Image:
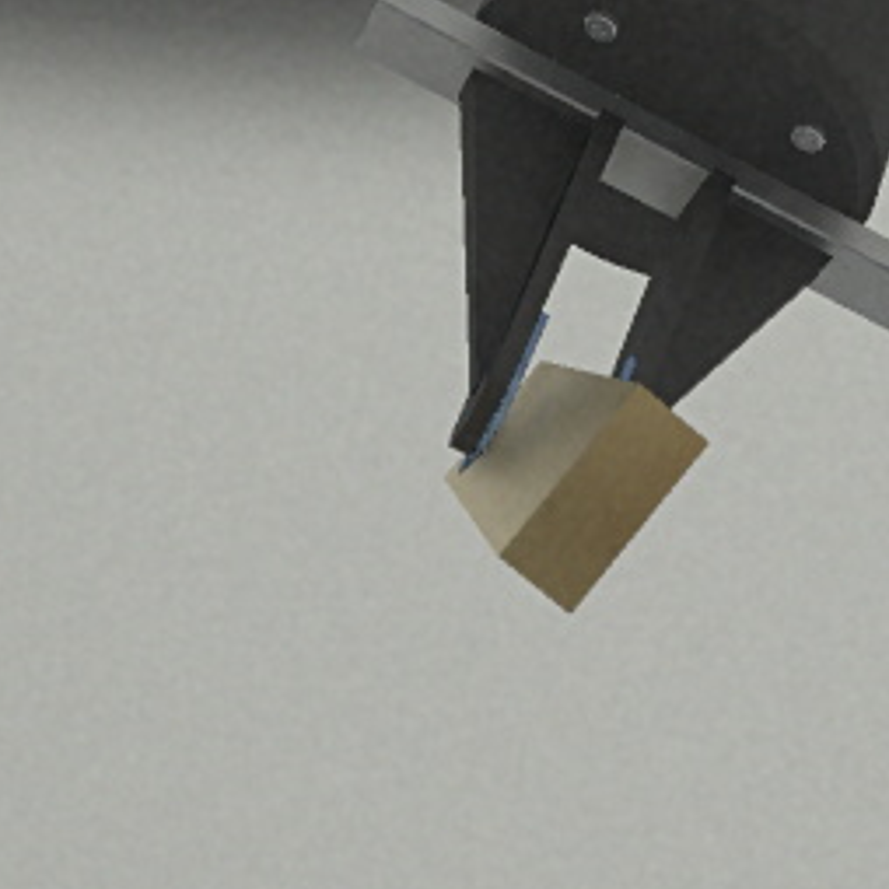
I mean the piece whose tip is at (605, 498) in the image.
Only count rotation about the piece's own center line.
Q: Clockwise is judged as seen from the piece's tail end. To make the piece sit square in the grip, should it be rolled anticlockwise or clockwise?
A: Clockwise

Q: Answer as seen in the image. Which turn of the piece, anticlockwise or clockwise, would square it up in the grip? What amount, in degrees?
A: 13° anticlockwise
